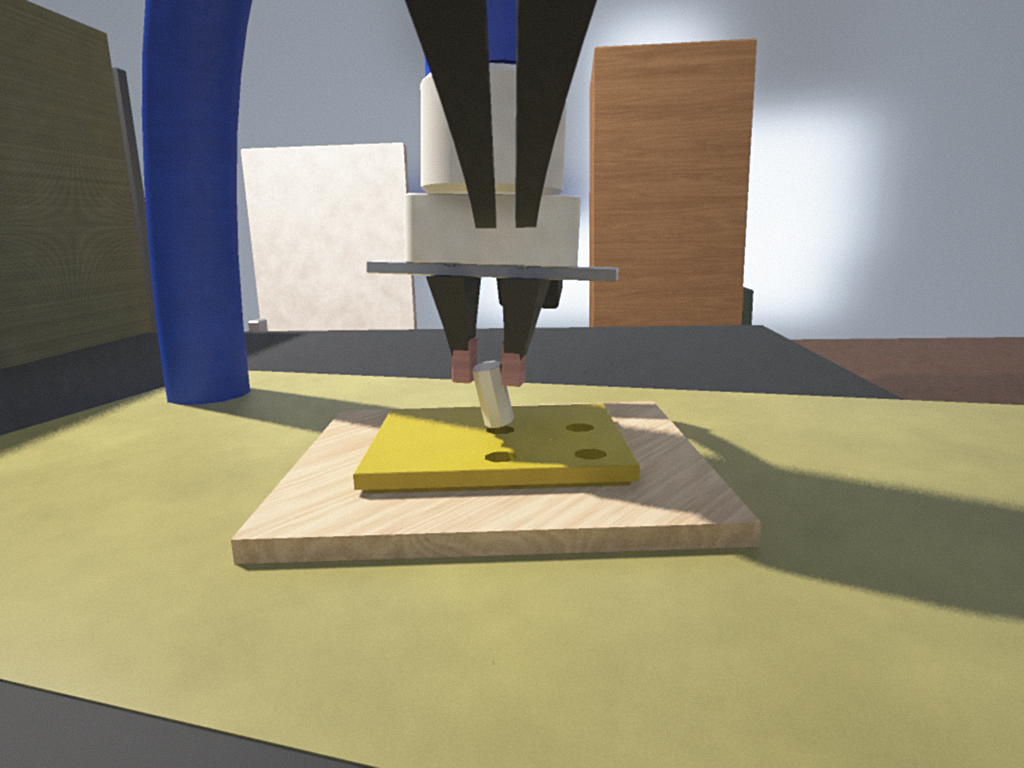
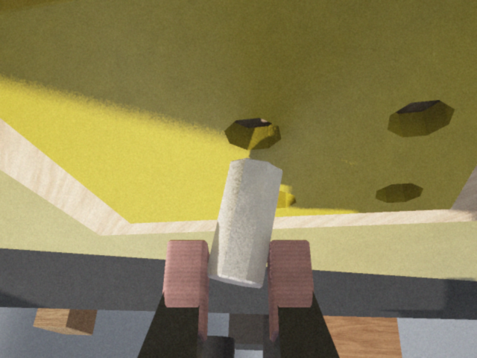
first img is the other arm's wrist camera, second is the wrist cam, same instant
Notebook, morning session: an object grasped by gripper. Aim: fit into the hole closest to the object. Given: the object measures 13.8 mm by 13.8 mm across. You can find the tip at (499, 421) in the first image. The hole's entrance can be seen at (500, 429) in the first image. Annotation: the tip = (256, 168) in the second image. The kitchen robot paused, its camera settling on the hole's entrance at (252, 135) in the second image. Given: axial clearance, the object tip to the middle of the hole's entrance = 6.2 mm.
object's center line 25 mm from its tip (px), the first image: (488, 375)
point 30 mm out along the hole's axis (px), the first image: (498, 372)
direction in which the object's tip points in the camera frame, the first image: [0.20, 0.92, 0.33]
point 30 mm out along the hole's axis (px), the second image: (249, 246)
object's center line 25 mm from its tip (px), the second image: (238, 261)
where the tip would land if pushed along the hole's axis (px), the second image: (257, 149)
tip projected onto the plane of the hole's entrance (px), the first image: (500, 434)
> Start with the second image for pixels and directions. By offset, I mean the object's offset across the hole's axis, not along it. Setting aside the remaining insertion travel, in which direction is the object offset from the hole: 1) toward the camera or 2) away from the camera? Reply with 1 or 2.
2
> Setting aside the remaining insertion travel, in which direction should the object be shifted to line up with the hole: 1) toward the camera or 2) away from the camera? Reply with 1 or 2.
1
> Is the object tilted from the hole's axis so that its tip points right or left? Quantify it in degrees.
right, 9.1 degrees
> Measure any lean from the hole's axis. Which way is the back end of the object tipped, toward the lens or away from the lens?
Away from the lens
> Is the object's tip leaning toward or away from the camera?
It's leaning toward the camera.
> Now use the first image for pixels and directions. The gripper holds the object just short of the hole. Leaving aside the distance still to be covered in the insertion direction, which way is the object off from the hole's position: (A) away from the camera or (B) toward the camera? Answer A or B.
B
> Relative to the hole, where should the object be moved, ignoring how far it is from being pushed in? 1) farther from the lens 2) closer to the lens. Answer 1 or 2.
1
